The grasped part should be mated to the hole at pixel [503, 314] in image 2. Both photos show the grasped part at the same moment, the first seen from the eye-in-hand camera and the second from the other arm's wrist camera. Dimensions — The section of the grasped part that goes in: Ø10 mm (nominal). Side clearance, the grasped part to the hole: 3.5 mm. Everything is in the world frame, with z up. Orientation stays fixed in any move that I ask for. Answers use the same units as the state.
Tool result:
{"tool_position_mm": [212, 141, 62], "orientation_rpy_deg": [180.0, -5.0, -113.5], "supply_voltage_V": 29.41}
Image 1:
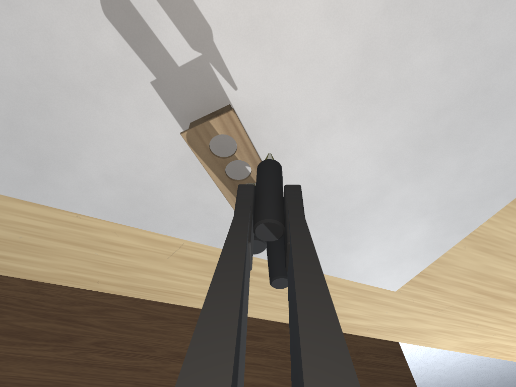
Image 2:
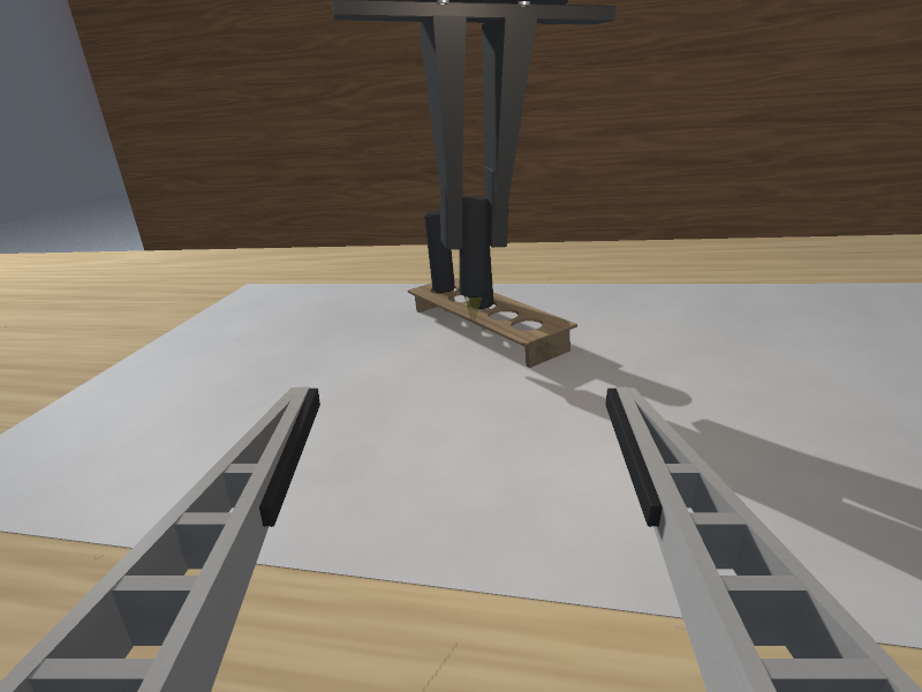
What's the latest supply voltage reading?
29.41 V
